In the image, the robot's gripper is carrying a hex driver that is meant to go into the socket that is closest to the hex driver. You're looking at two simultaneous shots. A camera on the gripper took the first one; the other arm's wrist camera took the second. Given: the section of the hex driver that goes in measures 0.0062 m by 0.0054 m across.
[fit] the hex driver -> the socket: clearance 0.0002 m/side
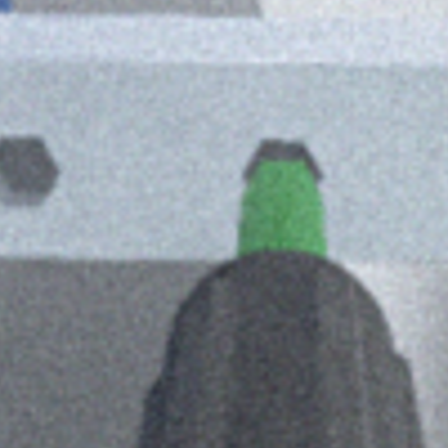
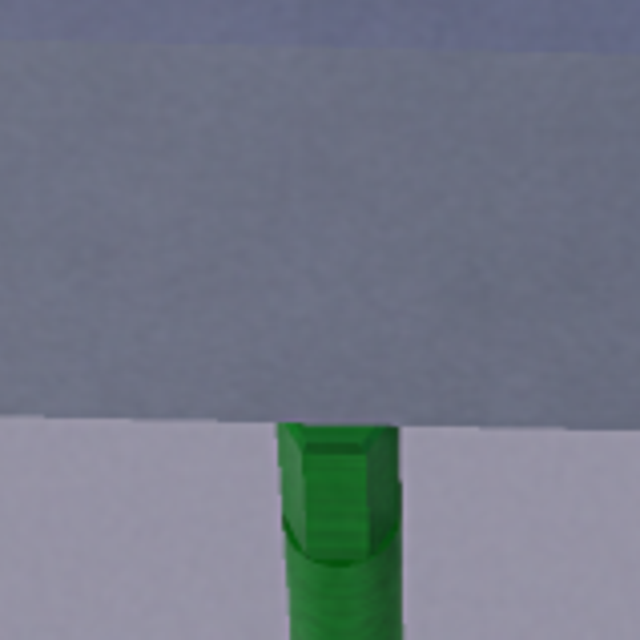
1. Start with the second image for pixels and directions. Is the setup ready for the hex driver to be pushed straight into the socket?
Yes. It's lined up and straight, so guide it straight in.
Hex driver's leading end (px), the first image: (281, 196)
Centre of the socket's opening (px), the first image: (282, 175)
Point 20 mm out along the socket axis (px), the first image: (281, 227)
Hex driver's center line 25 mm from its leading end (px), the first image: (281, 266)
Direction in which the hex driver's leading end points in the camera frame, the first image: [0.01, -0.25, 0.97]
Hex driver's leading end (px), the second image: (337, 401)
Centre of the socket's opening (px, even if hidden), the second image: (331, 297)
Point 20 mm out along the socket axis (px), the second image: (342, 528)
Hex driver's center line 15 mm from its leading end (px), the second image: (344, 563)
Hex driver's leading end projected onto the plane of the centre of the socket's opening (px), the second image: (332, 297)
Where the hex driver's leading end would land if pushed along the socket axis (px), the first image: (282, 175)
